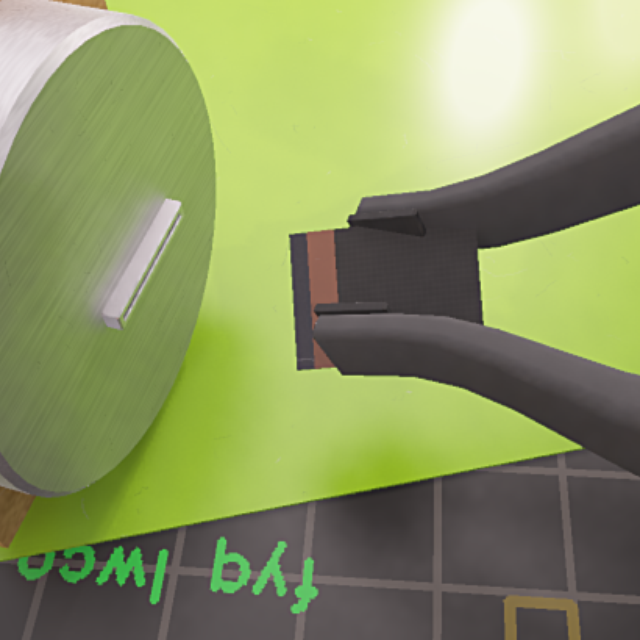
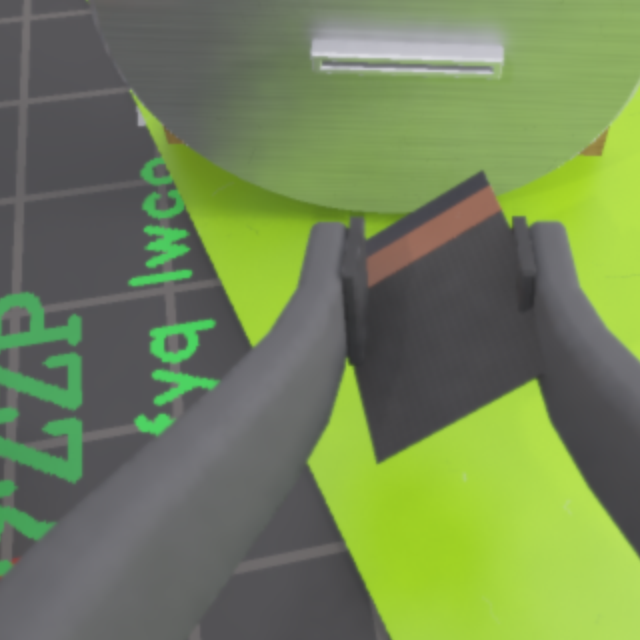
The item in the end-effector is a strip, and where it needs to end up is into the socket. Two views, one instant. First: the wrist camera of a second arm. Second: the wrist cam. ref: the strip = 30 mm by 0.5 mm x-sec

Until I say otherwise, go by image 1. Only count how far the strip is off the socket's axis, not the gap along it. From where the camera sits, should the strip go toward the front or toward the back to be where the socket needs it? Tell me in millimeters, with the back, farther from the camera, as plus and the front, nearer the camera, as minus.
-2.1 mm
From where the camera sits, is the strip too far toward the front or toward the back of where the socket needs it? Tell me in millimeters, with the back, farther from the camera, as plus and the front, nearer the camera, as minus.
+2.1 mm
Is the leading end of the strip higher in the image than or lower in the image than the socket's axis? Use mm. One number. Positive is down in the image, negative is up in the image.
1.3
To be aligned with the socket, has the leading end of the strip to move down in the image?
No
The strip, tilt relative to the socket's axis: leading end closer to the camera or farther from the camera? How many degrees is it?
Farther, 1°
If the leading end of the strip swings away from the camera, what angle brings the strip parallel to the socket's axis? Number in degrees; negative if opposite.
-1
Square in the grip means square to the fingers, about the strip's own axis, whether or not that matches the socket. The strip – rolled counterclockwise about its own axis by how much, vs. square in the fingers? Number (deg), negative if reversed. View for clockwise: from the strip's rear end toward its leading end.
28
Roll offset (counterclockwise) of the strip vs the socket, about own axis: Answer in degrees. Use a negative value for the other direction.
29
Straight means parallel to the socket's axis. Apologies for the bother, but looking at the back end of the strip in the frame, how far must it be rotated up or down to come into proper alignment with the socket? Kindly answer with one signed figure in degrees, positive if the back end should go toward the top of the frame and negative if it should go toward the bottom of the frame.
-18°
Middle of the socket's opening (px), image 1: (153, 263)
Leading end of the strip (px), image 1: (293, 302)
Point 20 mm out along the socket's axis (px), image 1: (238, 283)
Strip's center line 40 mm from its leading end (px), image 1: (479, 283)
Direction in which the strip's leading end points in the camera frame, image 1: [-0.98, 0.08, 0.20]
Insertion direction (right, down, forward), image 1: [-0.96, -0.23, 0.17]
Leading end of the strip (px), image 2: (404, 218)
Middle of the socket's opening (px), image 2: (407, 67)
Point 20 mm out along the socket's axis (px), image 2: (405, 150)
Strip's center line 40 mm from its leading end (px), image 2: (471, 410)
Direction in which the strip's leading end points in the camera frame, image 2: [-0.26, -0.70, 0.67]
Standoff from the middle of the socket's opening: 32.4 mm
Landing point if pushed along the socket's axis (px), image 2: (407, 77)
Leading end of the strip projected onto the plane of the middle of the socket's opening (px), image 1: (156, 270)
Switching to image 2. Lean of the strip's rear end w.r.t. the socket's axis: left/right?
Right
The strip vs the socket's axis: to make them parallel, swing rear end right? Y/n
No
